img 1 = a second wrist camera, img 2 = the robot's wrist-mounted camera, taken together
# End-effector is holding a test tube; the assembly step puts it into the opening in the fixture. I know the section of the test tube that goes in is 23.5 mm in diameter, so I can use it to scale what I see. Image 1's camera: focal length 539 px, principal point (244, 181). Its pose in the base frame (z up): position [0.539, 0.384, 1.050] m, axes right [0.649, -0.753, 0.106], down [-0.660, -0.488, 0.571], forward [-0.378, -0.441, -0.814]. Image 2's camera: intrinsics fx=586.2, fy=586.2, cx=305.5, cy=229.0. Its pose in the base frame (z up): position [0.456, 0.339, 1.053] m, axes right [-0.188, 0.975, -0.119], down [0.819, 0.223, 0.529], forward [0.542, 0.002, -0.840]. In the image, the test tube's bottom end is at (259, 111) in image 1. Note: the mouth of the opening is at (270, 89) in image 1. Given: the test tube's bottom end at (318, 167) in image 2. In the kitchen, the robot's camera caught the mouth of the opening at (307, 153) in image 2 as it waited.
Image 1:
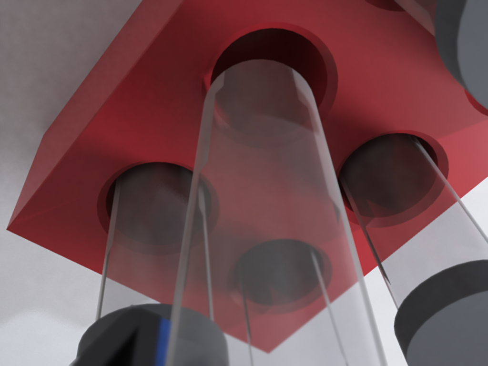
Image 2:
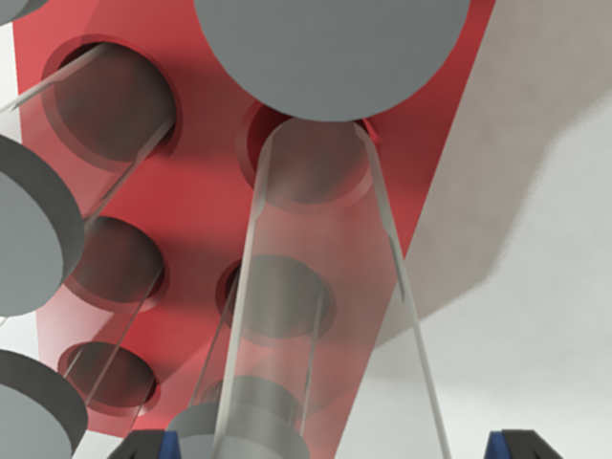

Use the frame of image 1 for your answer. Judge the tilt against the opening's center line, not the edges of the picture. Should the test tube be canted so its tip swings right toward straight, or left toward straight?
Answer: Left

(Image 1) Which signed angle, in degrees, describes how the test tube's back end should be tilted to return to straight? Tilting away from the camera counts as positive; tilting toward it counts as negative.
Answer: +5°

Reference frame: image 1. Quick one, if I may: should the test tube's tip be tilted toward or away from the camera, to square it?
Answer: Toward

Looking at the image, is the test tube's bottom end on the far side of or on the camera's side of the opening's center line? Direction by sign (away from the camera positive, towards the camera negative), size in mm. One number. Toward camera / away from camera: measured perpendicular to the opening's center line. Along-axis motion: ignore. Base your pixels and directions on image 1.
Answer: -1.2

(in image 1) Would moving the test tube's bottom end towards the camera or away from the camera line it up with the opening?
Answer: away
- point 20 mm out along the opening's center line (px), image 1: (285, 133)
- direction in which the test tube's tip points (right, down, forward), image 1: [0.00, -0.53, 0.85]
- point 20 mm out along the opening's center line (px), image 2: (294, 198)
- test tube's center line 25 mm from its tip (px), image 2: (321, 235)
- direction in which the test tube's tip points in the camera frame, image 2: [0.00, -0.53, 0.85]
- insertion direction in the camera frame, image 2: [0.12, -0.53, 0.84]
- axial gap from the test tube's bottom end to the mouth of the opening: 10.2 mm
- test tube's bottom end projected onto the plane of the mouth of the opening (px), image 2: (323, 146)
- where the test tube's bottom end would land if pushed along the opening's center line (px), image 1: (253, 90)
